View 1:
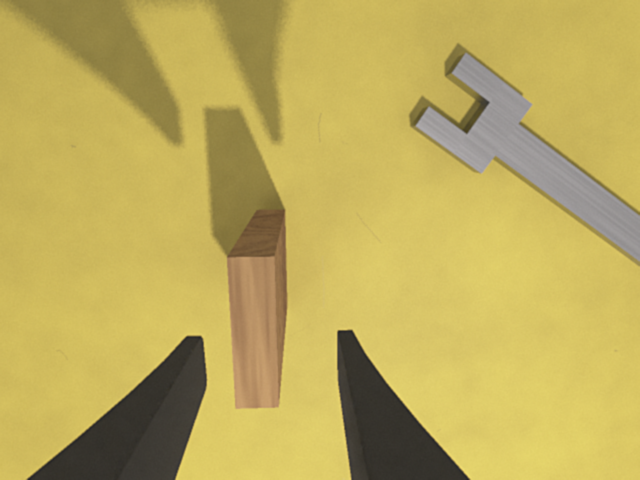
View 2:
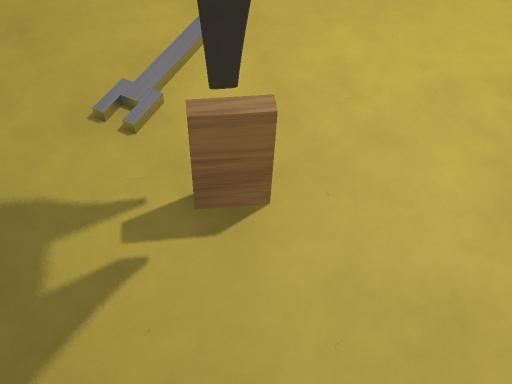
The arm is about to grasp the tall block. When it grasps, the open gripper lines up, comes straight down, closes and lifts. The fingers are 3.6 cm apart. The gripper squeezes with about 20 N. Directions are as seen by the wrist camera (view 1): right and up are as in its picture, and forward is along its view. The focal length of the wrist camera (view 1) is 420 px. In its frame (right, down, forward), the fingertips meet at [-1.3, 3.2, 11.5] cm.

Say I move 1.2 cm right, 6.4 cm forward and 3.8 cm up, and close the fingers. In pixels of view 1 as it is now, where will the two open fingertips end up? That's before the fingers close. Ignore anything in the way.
[273, 227] and [358, 224]

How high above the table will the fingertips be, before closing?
4.7 cm

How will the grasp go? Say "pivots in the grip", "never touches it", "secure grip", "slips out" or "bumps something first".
bumps something first
